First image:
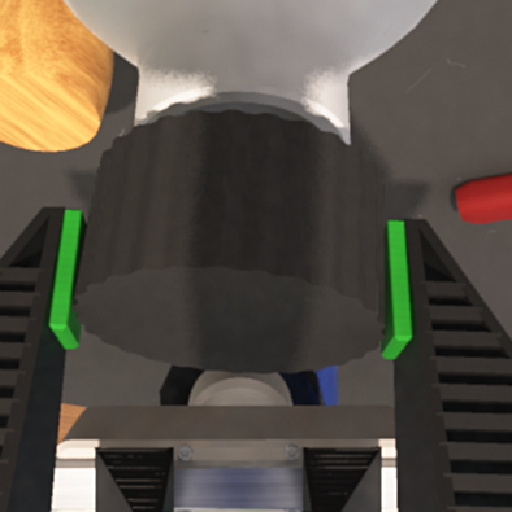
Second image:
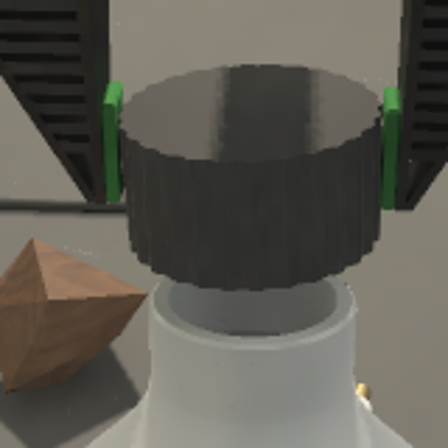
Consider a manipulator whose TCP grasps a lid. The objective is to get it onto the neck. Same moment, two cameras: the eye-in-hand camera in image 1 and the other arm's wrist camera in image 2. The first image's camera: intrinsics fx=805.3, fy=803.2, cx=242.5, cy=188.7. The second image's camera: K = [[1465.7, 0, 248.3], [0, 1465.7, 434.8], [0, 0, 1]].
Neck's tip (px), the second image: (252, 297)
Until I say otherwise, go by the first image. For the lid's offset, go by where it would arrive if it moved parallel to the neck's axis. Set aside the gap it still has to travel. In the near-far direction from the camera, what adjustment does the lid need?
Move it farther from the camera.
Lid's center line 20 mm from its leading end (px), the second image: (249, 114)
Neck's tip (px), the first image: (241, 155)
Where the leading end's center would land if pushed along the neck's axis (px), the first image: (241, 137)
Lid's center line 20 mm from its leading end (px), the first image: (228, 323)
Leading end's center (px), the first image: (240, 190)
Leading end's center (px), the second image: (254, 232)
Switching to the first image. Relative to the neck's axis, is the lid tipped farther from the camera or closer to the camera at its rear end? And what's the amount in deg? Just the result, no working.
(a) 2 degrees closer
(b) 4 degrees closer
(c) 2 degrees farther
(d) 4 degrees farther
c
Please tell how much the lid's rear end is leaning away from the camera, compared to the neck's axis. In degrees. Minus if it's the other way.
2
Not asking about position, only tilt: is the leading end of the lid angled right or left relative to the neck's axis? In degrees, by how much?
Right, 3 degrees
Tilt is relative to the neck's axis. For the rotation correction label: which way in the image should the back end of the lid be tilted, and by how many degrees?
Right, 3°
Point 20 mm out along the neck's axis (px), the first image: (237, 273)
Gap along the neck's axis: 9.2 mm
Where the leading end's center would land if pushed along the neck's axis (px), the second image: (253, 283)
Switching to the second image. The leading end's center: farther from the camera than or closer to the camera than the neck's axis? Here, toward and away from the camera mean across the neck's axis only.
Farther
